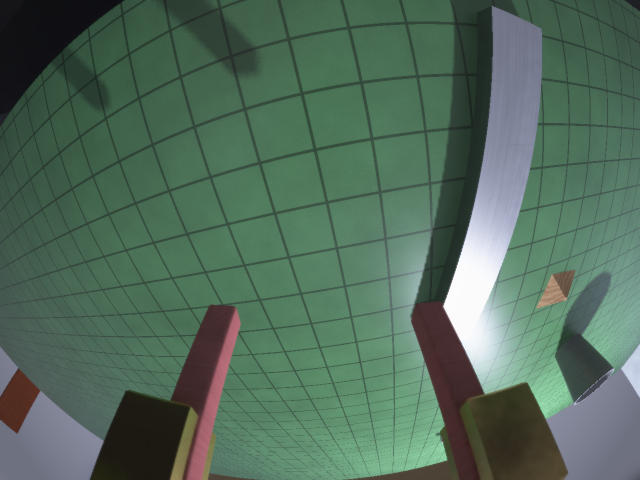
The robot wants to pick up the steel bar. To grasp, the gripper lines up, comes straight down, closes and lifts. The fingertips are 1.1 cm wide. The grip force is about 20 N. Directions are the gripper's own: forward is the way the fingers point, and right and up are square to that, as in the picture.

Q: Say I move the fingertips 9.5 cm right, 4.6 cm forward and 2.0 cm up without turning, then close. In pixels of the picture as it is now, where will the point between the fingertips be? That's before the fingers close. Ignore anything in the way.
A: [491, 217]

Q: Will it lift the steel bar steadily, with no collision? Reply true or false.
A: false

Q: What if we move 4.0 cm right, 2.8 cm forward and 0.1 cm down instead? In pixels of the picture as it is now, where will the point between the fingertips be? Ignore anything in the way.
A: [407, 270]

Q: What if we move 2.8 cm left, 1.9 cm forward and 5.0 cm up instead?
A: [245, 171]

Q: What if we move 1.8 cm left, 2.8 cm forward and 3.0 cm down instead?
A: [291, 318]

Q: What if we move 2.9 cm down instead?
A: [325, 358]
